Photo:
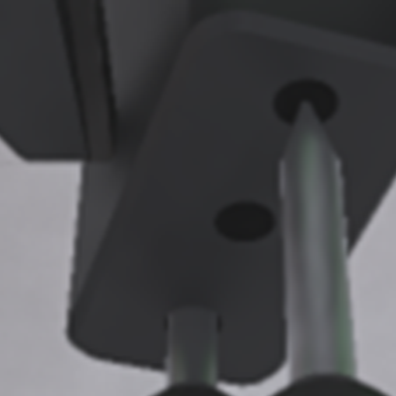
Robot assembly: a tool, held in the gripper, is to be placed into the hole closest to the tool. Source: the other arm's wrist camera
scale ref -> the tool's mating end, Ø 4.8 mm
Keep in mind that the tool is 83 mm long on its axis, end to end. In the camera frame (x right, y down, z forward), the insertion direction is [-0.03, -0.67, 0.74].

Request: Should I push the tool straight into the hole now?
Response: Yes. It's lined up and straight, so guide it straight in.
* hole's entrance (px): [305, 103]
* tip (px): [305, 104]
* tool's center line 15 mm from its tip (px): [314, 242]
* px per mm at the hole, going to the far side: 8.6
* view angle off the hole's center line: 44.0°
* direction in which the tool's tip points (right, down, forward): [-0.03, -0.67, 0.74]
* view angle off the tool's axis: 44.1°
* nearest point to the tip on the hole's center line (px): [305, 104]
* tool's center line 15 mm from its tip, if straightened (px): [314, 242]
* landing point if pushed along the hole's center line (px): [305, 103]
